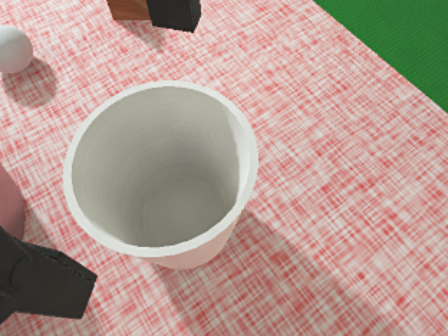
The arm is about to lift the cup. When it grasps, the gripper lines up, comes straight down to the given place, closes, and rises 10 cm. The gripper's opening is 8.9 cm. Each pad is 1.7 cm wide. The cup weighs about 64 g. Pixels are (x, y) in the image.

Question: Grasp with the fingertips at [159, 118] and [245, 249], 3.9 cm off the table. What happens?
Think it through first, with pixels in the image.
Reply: Way in: clear.
The fingers overlap it by 4.4 cm from their tips.
Width at the pads: 7.7 cm
Once gripped, the pads press on it head-on.
Weight: about 64 g
Center of mass: [175, 195], 1.5 cm horizontally from the middle of where it's gripped
The pads can hold that.
Answer: It's held firmly, and lifts cleanly.
